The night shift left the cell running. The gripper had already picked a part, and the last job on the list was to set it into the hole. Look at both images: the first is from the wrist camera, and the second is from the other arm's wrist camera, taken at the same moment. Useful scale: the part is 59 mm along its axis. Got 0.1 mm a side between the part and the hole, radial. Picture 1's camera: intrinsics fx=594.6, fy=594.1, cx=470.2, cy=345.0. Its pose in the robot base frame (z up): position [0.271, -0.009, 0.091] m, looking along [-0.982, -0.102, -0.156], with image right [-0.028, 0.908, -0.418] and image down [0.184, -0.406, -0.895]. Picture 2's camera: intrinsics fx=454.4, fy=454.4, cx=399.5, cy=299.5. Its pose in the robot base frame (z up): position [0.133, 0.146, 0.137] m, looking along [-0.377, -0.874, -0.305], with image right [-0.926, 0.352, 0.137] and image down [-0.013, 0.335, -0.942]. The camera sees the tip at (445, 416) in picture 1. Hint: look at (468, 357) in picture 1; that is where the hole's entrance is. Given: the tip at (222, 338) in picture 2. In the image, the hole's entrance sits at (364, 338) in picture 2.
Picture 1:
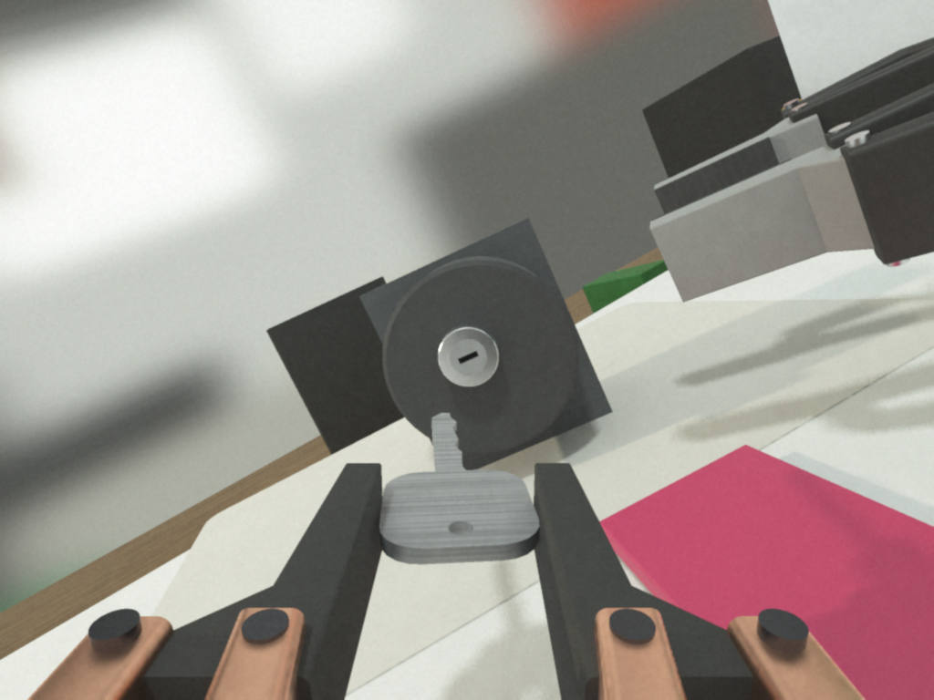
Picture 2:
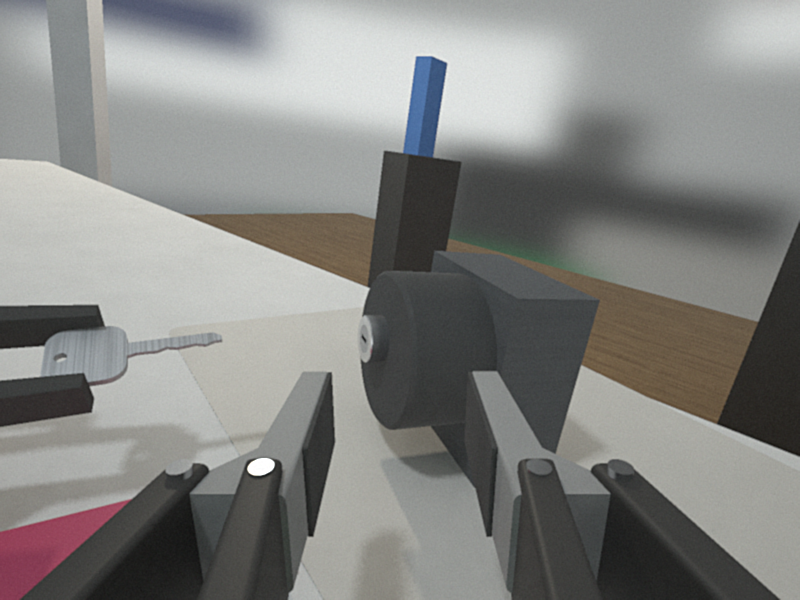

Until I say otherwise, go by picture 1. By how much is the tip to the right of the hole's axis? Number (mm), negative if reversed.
-3.8
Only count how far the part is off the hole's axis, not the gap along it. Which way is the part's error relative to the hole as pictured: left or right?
Left
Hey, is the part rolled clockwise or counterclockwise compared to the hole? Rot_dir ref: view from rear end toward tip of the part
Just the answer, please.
Clockwise
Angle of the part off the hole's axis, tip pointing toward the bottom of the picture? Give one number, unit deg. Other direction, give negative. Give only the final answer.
-3.0
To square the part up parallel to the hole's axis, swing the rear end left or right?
Left
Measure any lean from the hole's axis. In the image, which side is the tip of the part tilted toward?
Left
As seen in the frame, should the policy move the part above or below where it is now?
Above
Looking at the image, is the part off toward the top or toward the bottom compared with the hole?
It's off toward the bottom of the image.
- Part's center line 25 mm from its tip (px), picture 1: (450, 458)
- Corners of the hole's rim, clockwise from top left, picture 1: (457, 358), (476, 350), (478, 355), (460, 364)
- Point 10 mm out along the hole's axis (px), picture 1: (467, 363)
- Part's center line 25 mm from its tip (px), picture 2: (153, 347)
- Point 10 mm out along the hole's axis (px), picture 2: (342, 339)
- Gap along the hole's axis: 59.4 mm
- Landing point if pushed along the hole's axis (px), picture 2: (361, 336)
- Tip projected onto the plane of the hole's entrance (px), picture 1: (457, 364)
